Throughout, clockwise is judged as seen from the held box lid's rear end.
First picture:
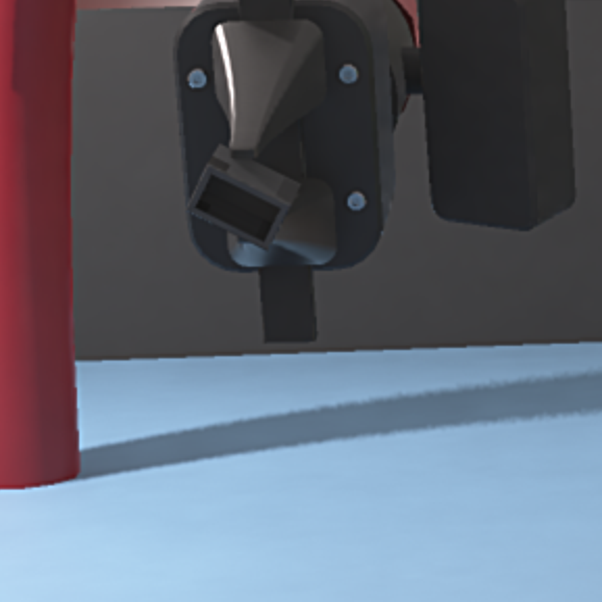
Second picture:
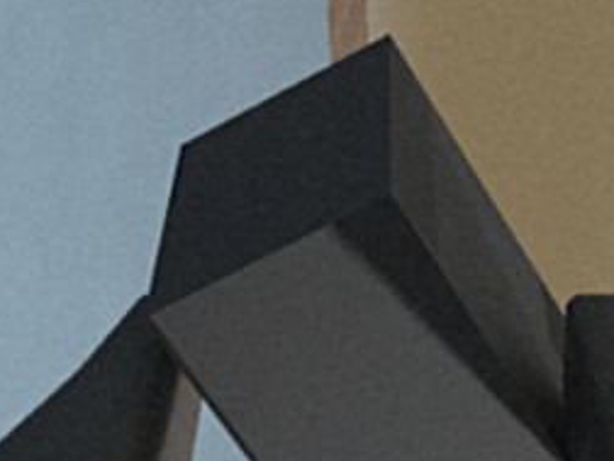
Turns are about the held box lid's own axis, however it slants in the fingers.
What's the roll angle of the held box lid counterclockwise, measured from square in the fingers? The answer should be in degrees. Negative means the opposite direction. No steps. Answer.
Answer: +29
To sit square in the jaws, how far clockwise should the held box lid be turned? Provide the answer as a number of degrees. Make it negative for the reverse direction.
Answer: +29
